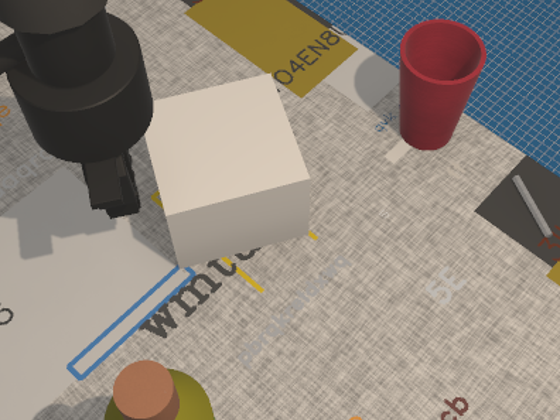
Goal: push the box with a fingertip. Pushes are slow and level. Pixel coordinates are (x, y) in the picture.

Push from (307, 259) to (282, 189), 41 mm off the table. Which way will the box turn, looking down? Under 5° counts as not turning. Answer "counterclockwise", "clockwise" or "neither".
counterclockwise
